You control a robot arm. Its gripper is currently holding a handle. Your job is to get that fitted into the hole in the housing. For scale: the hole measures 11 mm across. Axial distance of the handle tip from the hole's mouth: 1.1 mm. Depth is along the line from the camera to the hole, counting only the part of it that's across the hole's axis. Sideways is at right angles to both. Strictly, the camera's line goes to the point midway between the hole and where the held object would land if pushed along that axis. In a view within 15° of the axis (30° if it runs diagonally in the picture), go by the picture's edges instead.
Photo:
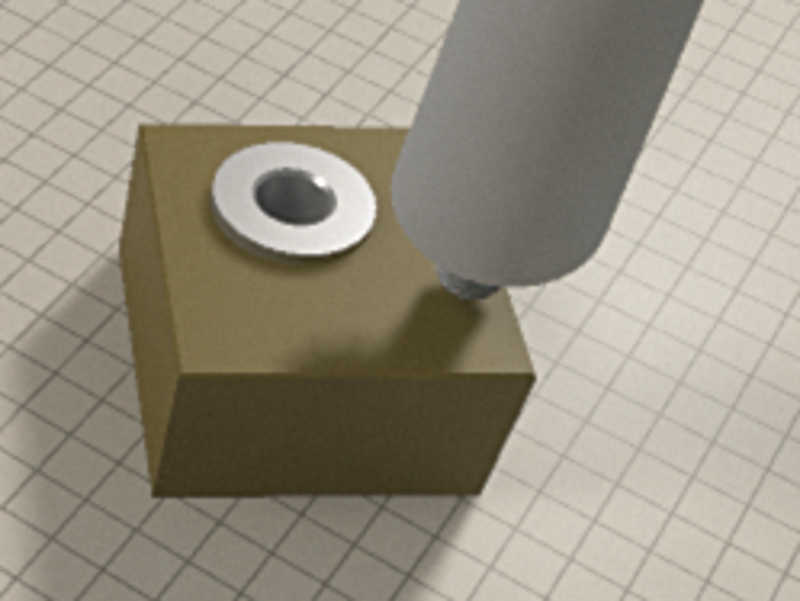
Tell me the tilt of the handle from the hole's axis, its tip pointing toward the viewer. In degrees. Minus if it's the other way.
-12

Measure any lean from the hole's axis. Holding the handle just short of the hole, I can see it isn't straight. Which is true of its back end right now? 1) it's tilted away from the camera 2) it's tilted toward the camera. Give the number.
2

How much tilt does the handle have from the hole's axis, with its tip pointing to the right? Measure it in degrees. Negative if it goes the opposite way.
1

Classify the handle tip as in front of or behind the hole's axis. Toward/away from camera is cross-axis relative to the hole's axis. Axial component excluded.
In front
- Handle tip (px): (470, 271)
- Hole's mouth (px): (294, 196)
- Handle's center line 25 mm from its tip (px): (516, 156)
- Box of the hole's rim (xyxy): [256, 171, 332, 223]
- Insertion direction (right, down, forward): [-0.06, 0.62, 0.78]
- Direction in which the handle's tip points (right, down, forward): [0.02, 0.46, 0.89]
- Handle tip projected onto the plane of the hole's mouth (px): (468, 277)
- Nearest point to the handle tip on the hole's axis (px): (295, 191)
